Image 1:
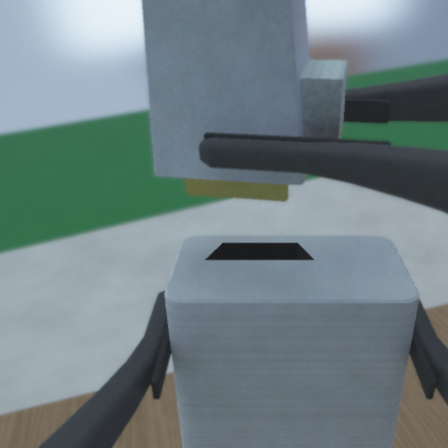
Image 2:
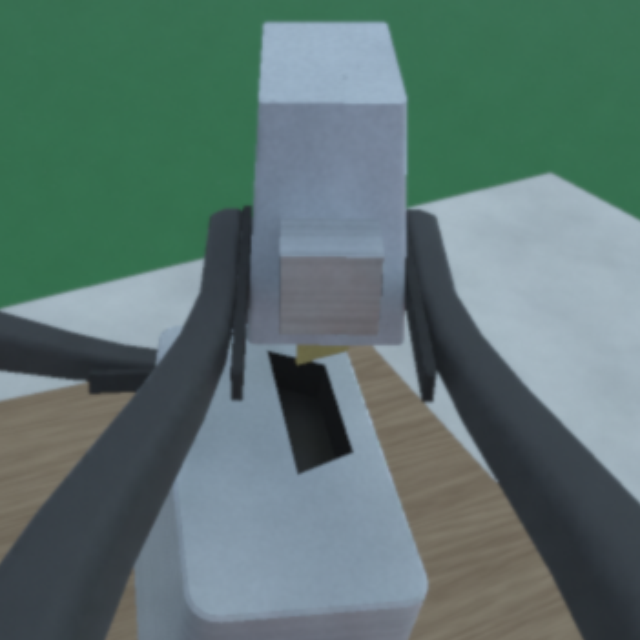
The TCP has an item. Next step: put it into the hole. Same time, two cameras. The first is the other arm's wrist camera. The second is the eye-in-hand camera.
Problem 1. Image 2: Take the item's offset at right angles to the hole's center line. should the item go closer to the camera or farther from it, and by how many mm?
closer to the camera, 3.7 mm
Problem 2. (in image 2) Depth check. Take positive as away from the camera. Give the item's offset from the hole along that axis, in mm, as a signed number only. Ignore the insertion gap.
+3.7
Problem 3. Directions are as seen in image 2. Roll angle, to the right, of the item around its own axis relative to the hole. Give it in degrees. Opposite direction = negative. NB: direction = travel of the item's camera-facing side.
-11.2
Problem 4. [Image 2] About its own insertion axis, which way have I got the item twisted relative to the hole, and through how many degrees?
Clockwise, through 11.2 degrees.
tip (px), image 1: x=240, y=190
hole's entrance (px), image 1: x=259, y=251
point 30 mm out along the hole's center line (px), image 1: x=258, y=113
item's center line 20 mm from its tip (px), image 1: x=233, y=94
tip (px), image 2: x=320, y=314
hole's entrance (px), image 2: x=310, y=406
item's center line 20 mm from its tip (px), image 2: x=324, y=194
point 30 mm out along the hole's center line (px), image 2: x=350, y=241
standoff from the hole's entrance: 14.3 mm
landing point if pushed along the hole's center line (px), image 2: x=303, y=387
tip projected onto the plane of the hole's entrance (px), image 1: x=242, y=251
